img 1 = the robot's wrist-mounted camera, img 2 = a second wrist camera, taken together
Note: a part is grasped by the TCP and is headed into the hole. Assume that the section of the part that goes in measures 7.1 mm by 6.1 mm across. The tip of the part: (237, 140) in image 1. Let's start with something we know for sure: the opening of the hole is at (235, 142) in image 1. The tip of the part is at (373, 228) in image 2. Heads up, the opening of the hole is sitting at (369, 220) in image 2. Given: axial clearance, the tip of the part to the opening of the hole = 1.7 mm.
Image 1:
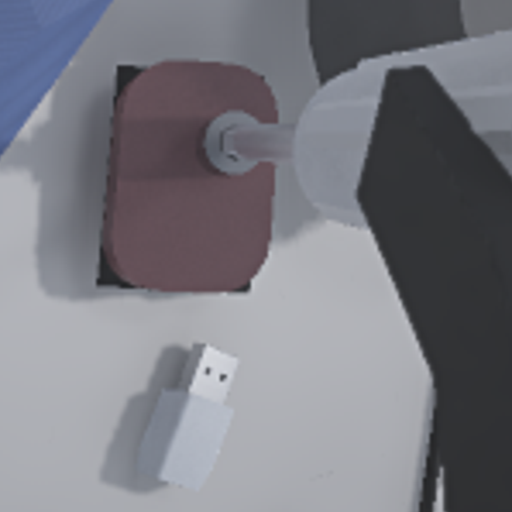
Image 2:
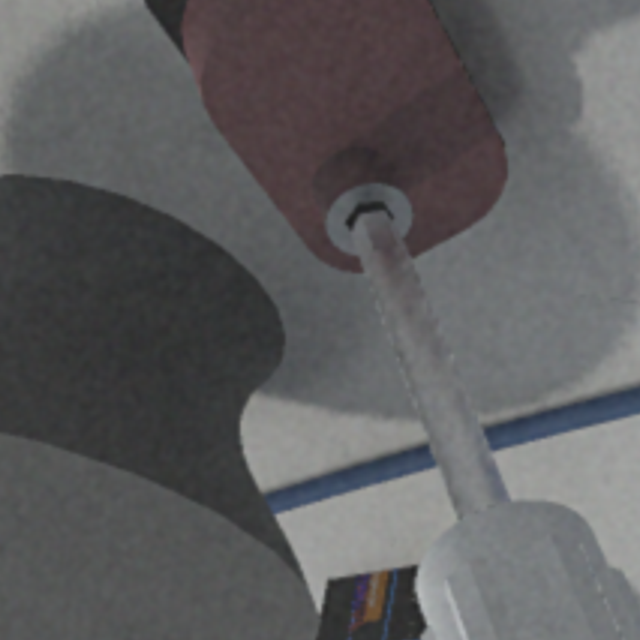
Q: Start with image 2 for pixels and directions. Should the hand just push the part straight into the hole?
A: Not yet. Swing the part's back end 7 degrees farther from the camera, pivoting on its leading end. Roll it 7 degrees clockwise, as seen from its back end. Then slide it straight in.
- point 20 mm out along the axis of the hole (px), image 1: (264, 132)
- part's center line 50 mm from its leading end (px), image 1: (316, 145)
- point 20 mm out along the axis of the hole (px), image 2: (407, 311)
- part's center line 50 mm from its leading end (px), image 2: (459, 447)
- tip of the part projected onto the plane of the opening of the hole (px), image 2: (370, 221)
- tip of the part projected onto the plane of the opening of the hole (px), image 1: (235, 141)
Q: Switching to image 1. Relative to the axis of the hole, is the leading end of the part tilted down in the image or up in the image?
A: up
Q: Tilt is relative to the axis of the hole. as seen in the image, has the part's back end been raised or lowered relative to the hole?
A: it's been lowered.
